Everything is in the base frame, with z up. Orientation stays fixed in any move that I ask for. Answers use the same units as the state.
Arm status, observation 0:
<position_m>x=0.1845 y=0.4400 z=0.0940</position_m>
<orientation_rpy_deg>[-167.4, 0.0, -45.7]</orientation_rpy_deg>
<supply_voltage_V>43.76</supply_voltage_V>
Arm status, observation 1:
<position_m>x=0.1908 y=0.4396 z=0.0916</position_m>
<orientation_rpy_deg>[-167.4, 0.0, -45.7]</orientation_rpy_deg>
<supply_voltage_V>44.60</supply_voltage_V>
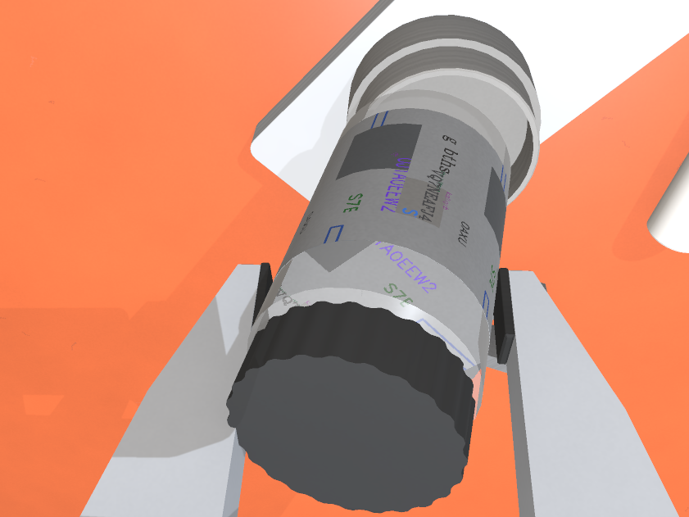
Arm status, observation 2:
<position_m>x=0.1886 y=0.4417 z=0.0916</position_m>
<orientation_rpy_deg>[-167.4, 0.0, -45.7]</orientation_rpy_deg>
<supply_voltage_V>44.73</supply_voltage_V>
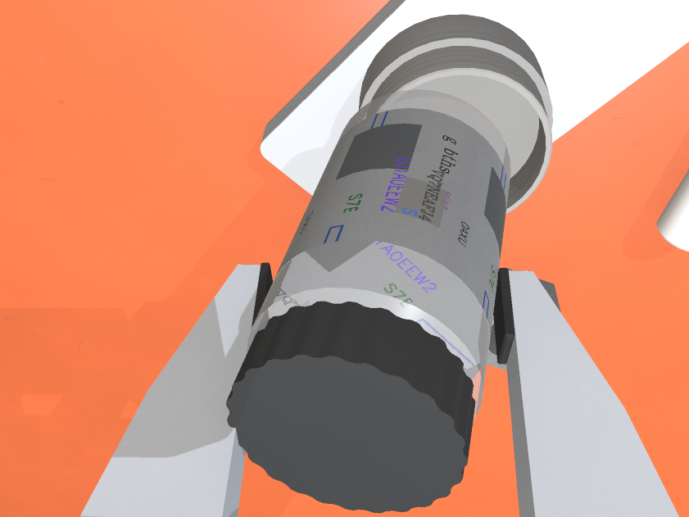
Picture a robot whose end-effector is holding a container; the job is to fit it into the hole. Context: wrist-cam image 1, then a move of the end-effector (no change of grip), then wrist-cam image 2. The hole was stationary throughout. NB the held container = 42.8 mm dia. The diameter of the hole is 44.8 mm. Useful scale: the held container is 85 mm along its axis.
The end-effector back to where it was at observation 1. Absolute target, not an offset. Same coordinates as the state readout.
x=0.1908 y=0.4396 z=0.0916
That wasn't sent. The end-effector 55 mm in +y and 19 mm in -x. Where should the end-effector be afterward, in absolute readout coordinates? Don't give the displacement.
x=0.1696 y=0.4967 z=0.0916
